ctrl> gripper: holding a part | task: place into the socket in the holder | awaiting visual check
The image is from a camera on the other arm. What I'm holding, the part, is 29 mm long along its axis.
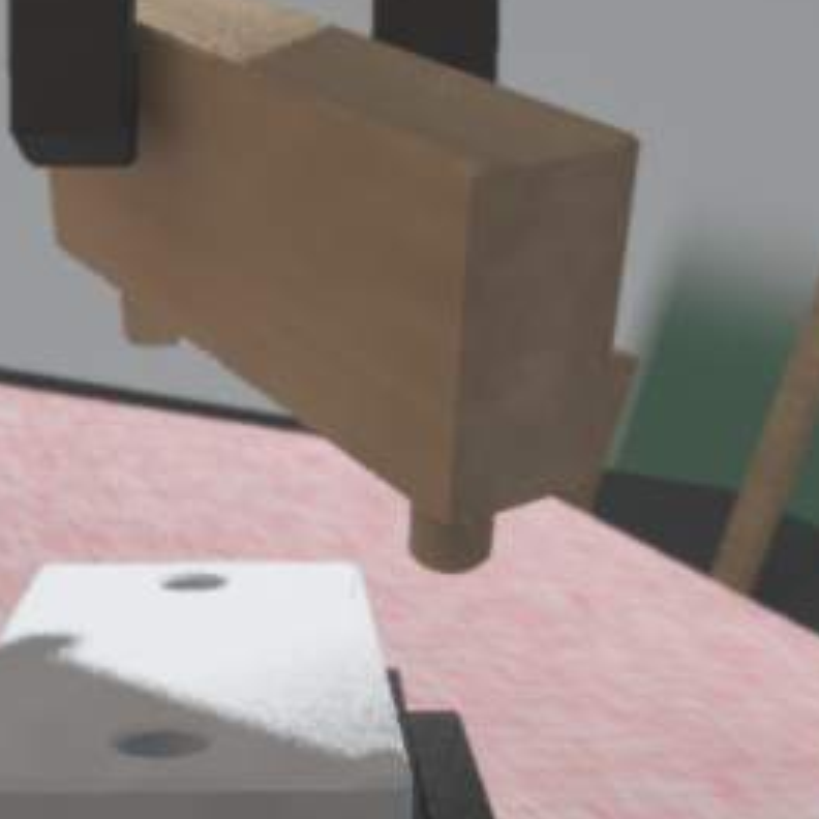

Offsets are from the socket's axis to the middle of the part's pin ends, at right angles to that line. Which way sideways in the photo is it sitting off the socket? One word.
right
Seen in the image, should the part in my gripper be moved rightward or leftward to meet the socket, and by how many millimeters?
Leftward, 8.9 mm
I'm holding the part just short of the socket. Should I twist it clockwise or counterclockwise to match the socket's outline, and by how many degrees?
Clockwise, 30 degrees.
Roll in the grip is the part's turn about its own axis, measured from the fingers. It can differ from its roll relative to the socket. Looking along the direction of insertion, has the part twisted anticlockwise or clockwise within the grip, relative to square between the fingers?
anticlockwise
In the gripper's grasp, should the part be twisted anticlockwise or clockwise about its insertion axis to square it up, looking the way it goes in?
Clockwise
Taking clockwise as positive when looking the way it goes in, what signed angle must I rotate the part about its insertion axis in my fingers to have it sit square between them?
30°
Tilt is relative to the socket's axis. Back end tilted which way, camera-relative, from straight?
Toward the camera.
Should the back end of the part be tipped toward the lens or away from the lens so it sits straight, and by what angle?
Away from the lens, 17°
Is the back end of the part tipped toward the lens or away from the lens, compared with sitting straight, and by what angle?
Toward the lens, 17°
